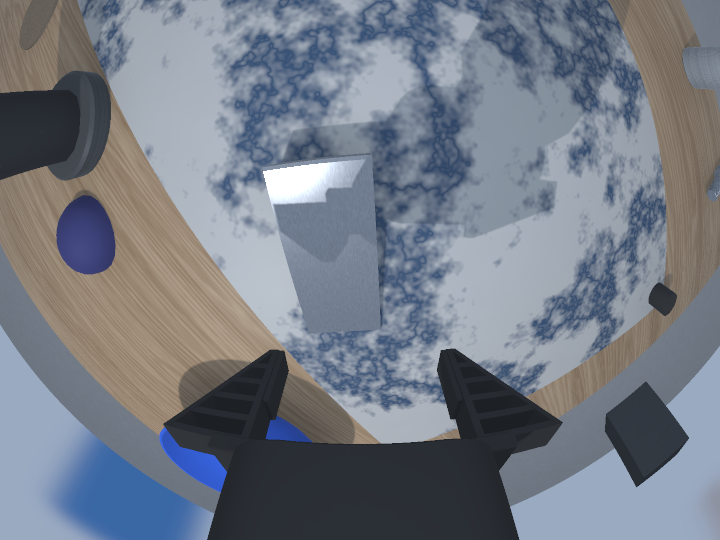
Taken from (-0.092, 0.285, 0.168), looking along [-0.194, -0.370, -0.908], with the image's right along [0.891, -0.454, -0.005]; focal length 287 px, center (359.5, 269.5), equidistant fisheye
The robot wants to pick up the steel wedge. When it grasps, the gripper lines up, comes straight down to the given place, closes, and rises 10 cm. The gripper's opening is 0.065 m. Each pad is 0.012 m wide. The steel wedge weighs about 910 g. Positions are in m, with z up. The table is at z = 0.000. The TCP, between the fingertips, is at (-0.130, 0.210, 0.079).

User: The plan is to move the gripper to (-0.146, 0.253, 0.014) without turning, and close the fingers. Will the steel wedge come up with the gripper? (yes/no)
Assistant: no
